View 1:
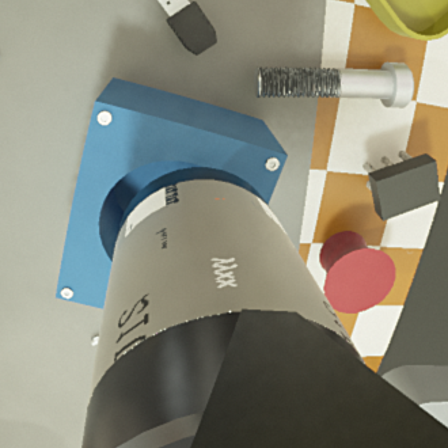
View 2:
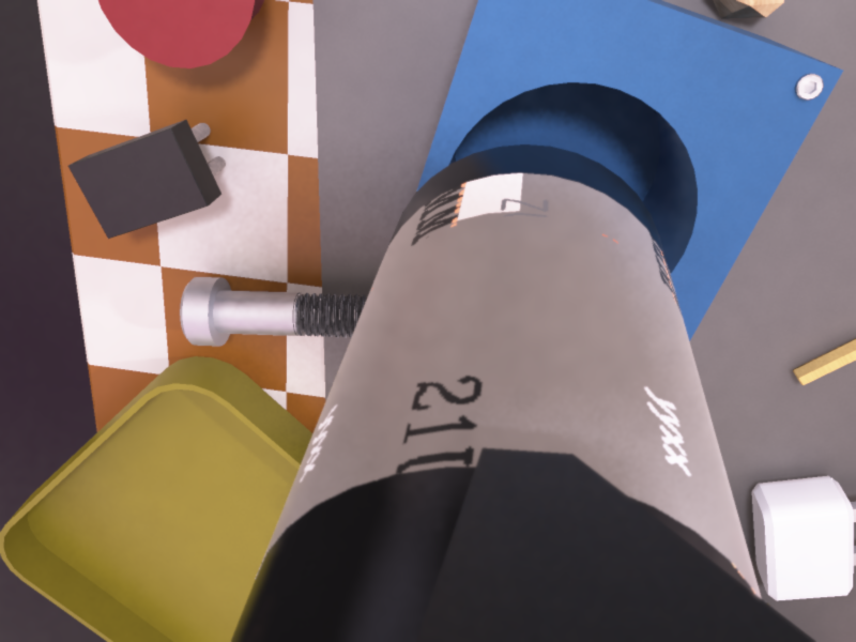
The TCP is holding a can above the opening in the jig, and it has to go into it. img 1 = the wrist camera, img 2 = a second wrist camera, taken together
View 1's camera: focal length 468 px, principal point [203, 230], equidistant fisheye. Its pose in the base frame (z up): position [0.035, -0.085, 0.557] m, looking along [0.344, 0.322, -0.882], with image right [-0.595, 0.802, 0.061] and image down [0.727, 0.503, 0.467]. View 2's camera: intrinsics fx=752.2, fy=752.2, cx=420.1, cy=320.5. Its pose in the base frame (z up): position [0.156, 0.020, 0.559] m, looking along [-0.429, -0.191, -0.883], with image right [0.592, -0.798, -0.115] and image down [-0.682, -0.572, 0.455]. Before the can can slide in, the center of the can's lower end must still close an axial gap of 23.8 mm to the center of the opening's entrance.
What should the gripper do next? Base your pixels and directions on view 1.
Swing the can's back end 5 degrees away from the viewer, pivoting on its leading end. Move the can 10.7 mm to the left and 6.2 mm away from the viewer. Then guide it straight in.
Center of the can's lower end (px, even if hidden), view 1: [197, 242]
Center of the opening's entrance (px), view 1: [170, 229]
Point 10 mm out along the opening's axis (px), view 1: [170, 240]
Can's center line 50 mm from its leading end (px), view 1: [210, 310]
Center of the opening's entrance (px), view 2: [565, 213]
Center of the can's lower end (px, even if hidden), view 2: [522, 271]
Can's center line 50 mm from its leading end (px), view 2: [514, 406]
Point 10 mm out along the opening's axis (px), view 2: [567, 226]
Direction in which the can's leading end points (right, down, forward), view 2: [0.14, -0.53, 0.84]
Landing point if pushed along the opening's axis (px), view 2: [522, 235]
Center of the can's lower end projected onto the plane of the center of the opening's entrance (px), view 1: [194, 215]
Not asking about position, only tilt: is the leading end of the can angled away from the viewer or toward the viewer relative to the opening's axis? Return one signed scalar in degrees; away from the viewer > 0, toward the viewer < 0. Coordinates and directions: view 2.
-5
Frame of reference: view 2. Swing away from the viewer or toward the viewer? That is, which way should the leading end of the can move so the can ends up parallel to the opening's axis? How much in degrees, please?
Away, 5 degrees
